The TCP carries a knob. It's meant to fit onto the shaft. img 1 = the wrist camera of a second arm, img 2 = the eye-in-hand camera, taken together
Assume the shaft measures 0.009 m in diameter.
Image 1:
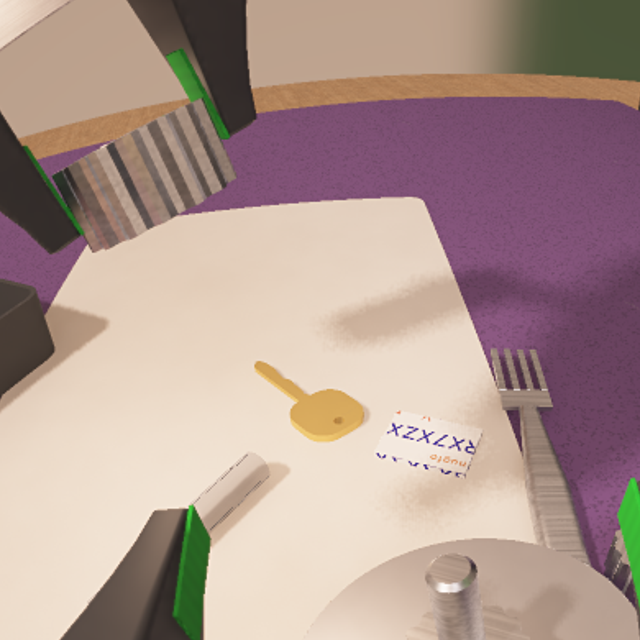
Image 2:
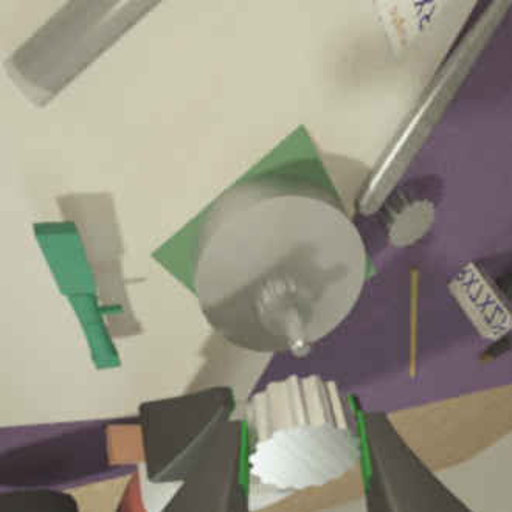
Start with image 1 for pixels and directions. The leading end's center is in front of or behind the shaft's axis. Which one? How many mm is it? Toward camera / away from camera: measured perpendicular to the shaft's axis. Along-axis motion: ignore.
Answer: 34.1 mm behind

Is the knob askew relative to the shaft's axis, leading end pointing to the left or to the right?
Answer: Right
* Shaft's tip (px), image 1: [450, 568]
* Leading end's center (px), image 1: [163, 210]
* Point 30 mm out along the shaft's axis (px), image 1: [424, 422]
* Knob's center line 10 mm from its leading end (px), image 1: [136, 156]
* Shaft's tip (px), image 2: [302, 350]
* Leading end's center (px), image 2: [298, 413]
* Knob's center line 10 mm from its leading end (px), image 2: [304, 445]
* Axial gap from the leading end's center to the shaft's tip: 61.3 mm
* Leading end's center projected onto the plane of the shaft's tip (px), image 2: [250, 272]
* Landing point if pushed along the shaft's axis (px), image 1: [265, 497]
